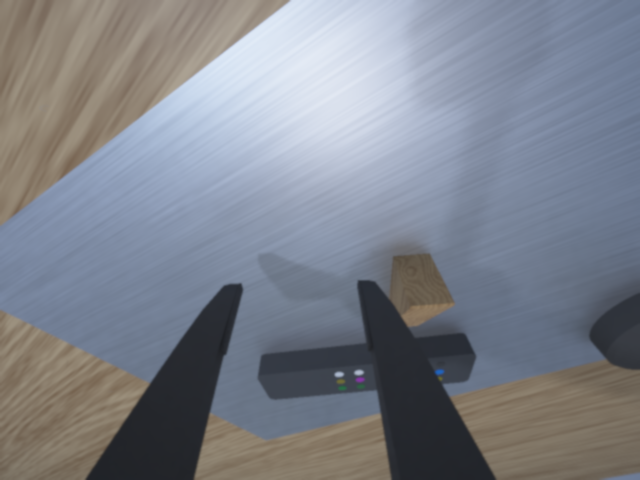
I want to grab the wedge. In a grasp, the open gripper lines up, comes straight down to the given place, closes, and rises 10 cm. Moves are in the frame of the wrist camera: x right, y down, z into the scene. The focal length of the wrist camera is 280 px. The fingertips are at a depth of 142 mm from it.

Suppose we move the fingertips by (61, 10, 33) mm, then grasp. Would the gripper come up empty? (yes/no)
no

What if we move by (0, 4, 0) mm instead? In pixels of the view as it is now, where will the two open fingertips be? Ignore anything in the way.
(242, 293) and (357, 290)
